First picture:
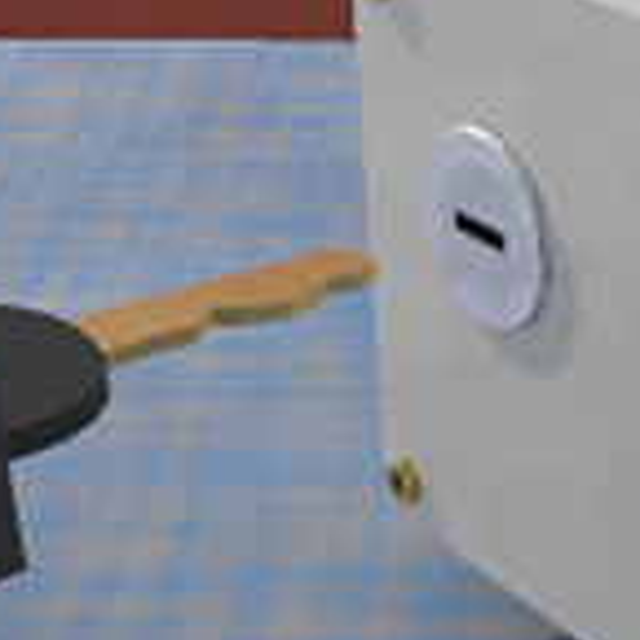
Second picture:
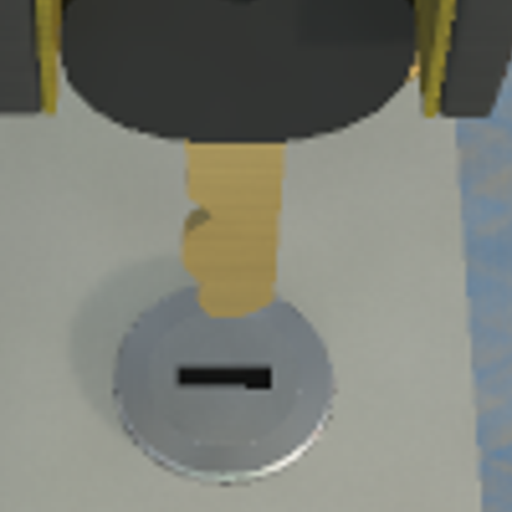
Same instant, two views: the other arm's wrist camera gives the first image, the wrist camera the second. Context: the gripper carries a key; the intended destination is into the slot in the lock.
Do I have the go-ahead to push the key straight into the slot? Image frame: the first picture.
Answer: Yes. It's lined up and straight, so push it straight in.
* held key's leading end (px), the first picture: [370, 264]
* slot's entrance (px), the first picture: [480, 231]
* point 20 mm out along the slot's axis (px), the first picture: [311, 279]
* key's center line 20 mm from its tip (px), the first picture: [189, 316]
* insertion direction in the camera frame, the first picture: [0.78, -0.34, 0.53]
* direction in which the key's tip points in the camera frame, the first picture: [0.77, -0.34, 0.53]
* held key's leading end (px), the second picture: [225, 309]
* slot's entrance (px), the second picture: [223, 377]
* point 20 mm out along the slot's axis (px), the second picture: [229, 274]
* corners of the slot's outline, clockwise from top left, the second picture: [176, 365], [270, 366], [271, 388], [176, 387]
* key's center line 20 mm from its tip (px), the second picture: [230, 196]
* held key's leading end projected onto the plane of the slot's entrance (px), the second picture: [222, 376]
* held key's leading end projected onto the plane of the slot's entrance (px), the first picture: [481, 233]

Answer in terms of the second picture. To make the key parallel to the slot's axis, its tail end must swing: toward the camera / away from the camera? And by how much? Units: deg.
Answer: 0°

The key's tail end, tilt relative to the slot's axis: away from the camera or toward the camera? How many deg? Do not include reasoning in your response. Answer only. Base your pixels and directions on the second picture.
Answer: 0°
